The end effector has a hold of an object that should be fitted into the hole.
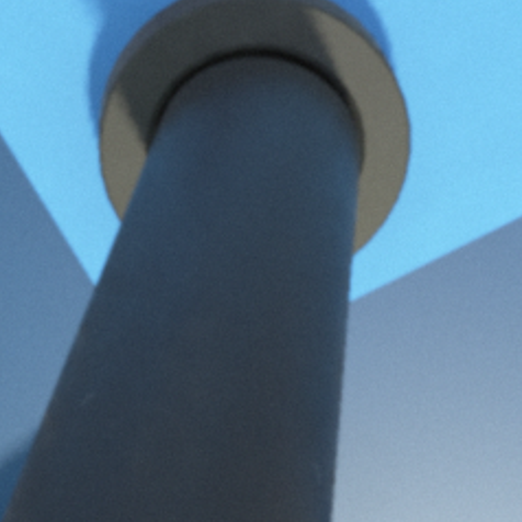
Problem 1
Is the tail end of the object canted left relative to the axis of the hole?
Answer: Yes

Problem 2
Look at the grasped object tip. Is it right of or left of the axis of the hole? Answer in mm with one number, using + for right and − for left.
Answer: 0.1
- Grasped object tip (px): [258, 155]
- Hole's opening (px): [255, 149]
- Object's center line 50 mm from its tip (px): [211, 353]
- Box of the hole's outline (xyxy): [152, 50, 358, 244]
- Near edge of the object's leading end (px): [238, 59]
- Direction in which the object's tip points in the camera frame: [0.09, -0.38, 0.92]
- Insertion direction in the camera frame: [-0.07, -0.35, 0.93]
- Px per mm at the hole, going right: 8.3
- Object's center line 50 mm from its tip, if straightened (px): [296, 338]
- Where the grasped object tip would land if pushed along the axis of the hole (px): [257, 149]
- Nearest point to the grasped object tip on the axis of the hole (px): [257, 155]
